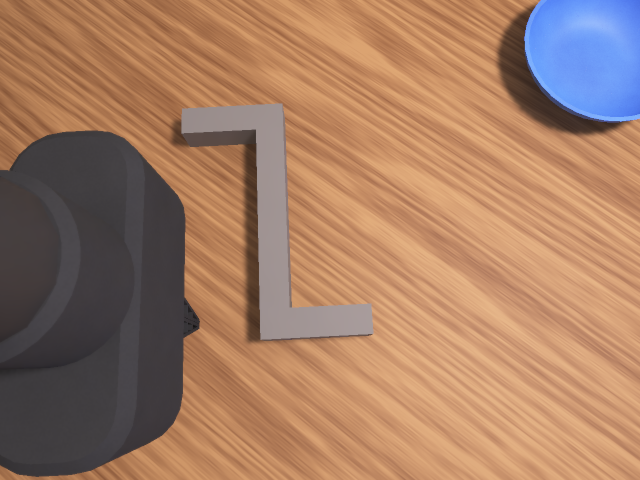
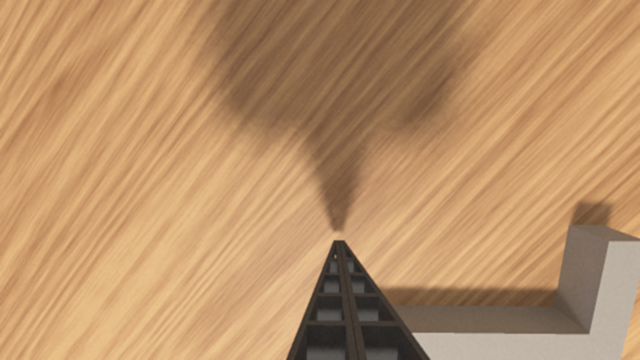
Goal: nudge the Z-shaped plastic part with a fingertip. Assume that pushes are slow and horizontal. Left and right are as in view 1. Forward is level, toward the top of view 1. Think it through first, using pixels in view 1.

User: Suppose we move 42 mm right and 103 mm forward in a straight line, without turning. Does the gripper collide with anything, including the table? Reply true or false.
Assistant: Path of the gripper's tip: (196, 324) to (266, 173)
Height above the table: 9 mm to 9 mm
After 94 mm, a finger hits the Z-shaped plastic part at (257, 186).
Answer: true
